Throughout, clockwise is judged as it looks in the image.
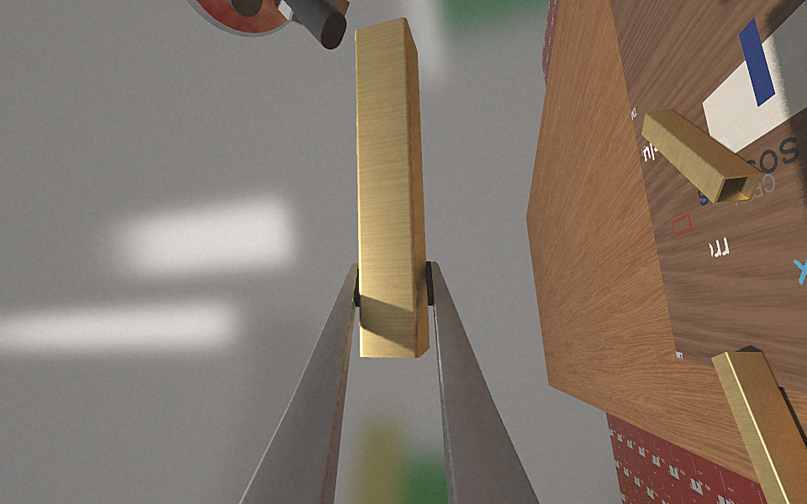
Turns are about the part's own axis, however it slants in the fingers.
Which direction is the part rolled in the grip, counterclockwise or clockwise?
counterclockwise

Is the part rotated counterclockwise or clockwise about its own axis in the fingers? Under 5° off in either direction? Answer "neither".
counterclockwise
